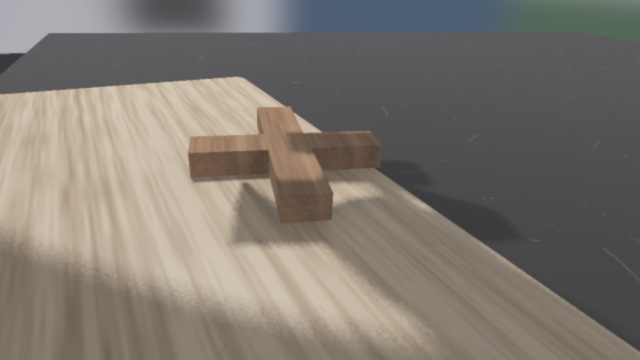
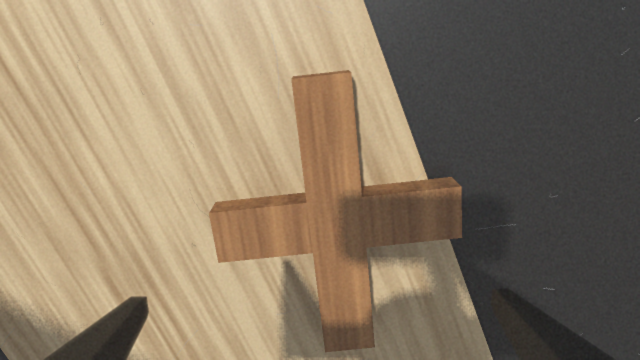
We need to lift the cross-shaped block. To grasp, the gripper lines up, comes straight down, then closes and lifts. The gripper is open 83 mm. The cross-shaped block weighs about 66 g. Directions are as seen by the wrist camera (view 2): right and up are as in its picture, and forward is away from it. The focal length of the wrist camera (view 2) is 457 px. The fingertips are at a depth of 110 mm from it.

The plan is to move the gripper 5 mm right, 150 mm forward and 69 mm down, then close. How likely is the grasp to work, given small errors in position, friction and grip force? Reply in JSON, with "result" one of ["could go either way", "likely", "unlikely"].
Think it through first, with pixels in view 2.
Open fingertips: (256, 354) and (402, 351)
Their height above the table: 8 mm
Way in: clear.
Between the pads: nothing. They close 5 mm to the side of it.
Answer: {"result": "unlikely"}
